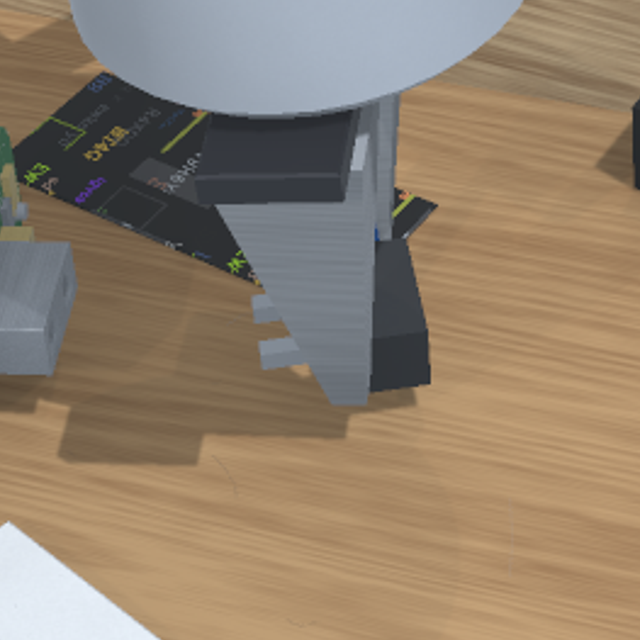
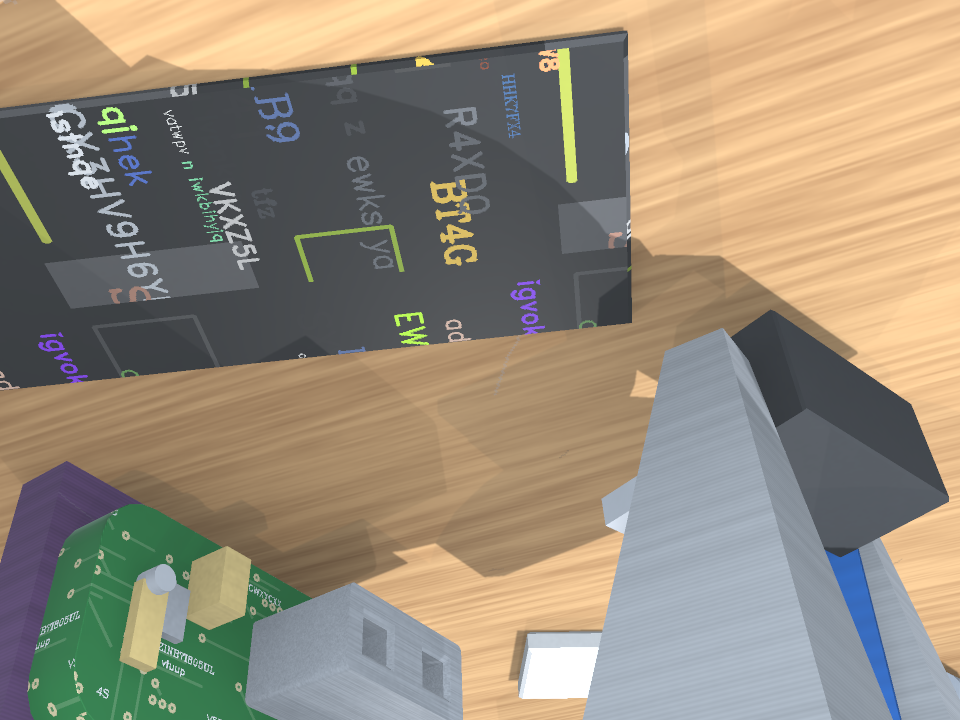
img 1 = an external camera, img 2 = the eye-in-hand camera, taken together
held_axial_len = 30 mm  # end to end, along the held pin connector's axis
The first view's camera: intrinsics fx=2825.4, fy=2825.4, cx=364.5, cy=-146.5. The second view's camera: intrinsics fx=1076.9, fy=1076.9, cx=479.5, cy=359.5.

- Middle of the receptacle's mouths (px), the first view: (60,308)
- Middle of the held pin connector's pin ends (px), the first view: (256,332)
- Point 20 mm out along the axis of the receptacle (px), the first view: (169,311)
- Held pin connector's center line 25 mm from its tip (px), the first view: (394,313)
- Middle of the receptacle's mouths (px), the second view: (408,656)
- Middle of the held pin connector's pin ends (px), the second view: (650,533)
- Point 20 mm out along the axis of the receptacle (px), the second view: (541,608)
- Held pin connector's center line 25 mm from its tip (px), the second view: (827,428)
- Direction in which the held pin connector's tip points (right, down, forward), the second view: [-0.65, 0.53, 0.55]
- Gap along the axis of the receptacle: 35.5 mm
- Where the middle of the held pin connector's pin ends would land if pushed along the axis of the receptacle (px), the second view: (409,624)
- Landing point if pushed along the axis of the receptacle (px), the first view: (64,326)
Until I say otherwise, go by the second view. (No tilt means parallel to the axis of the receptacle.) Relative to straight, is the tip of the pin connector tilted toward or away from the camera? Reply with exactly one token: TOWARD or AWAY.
AWAY
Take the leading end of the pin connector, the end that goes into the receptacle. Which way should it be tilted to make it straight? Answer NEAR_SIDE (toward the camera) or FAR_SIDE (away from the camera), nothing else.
NEAR_SIDE
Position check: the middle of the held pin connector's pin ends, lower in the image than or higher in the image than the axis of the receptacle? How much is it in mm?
Higher, 3.8 mm
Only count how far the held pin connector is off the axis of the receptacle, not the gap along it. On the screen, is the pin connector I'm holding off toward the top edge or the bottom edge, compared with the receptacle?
top
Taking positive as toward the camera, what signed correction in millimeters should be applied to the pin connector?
+2.5 mm
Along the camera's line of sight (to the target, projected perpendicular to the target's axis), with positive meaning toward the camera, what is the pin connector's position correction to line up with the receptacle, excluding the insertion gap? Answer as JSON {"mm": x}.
{"mm": 2.5}
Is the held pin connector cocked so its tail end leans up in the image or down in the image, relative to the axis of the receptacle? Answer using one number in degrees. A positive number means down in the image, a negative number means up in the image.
-9
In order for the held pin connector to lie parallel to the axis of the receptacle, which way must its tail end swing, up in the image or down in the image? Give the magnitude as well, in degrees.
Down, 9°
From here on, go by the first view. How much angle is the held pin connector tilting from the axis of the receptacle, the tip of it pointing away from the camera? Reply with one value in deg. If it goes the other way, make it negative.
-11
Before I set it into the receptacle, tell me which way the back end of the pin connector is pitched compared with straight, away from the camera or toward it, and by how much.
Away from the camera by 11°
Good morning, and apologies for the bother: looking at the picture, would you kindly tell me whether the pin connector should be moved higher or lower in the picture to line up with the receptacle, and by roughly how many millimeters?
Higher, by 3.3 mm
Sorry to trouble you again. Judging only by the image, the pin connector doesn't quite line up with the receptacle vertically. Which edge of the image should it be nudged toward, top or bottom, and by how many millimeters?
Top, 3.3 mm
